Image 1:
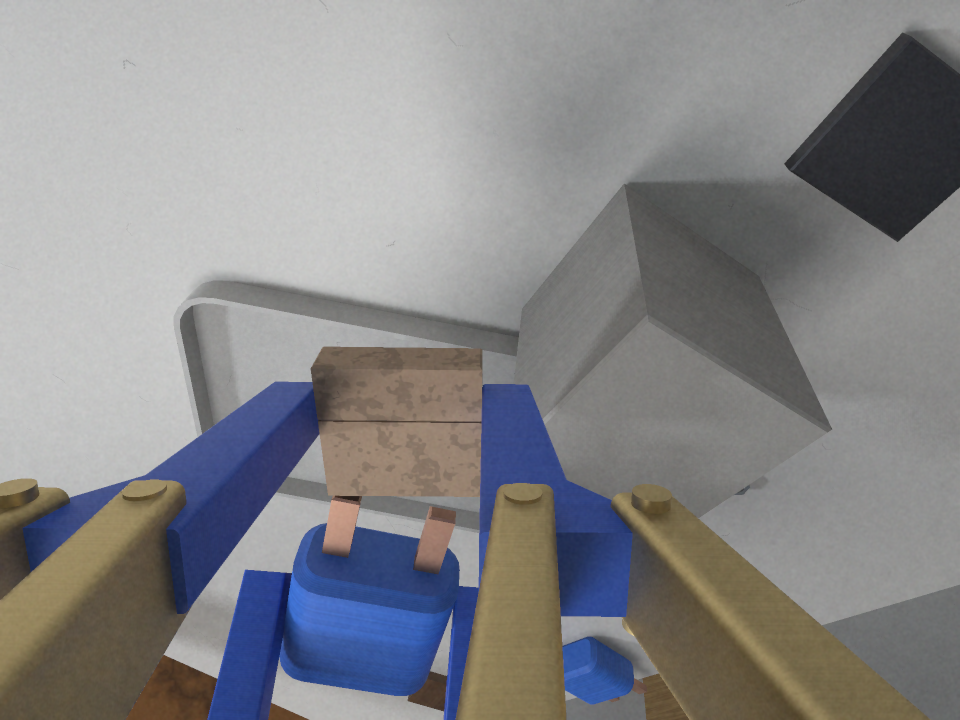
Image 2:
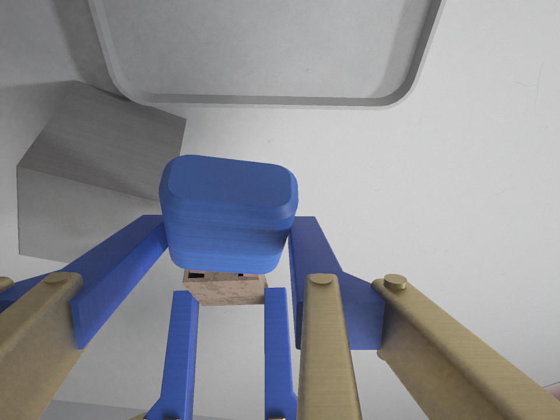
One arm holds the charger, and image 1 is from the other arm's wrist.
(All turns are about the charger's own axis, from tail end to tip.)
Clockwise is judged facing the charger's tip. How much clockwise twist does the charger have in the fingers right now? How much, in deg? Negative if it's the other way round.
0.2

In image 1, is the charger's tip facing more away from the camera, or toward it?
toward

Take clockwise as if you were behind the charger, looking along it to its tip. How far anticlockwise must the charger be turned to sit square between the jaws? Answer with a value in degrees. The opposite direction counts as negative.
-0.2
